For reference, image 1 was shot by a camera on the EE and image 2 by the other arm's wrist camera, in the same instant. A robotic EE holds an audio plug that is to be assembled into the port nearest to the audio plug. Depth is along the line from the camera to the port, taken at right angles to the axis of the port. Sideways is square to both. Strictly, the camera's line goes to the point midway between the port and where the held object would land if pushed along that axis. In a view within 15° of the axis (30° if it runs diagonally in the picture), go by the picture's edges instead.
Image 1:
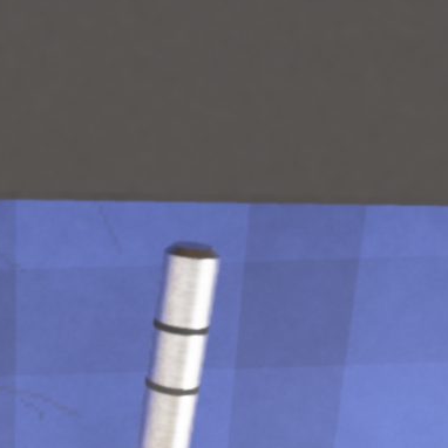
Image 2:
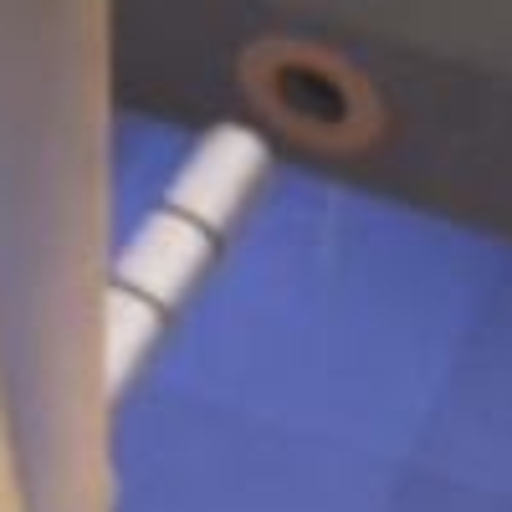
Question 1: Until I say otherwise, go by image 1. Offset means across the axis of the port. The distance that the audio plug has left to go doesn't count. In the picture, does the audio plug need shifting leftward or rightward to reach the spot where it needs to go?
It needs shifting rightward.
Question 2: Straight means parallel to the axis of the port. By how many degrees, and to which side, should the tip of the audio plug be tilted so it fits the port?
2° to the left
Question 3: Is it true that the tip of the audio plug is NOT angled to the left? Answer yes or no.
yes
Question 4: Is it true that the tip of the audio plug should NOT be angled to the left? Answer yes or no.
no
